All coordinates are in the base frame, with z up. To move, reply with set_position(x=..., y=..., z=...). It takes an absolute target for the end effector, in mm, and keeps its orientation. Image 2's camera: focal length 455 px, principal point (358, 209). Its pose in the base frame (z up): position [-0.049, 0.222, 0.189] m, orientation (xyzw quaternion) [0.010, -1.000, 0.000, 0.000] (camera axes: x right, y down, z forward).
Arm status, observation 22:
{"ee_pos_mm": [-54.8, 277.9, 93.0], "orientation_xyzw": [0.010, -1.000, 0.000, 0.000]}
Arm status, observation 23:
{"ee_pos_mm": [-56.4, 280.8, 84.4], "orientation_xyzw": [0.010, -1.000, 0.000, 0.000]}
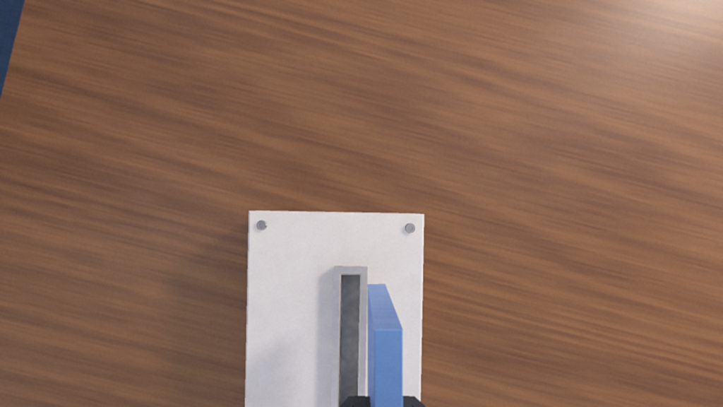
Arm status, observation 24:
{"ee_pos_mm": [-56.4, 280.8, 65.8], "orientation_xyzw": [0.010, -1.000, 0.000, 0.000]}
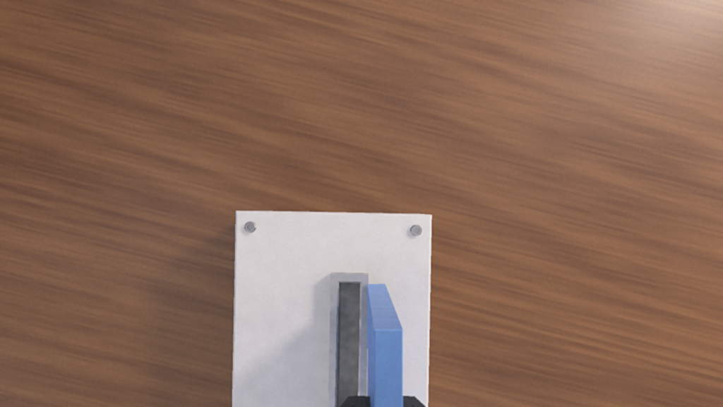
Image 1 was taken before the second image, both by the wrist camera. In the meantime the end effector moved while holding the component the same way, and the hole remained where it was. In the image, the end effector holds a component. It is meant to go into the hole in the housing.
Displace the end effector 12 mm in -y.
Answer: set_position(x=-56.4, y=268.8, z=65.8)

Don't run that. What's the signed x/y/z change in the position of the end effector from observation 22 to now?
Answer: [-1.6, 2.9, -27.2]

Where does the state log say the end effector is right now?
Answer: [-56.4, 280.8, 65.8]

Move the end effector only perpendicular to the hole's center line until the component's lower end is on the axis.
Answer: set_position(x=-46.7, y=281.4, z=65.8)

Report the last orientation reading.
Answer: [0.010, -1.000, 0.000, 0.000]
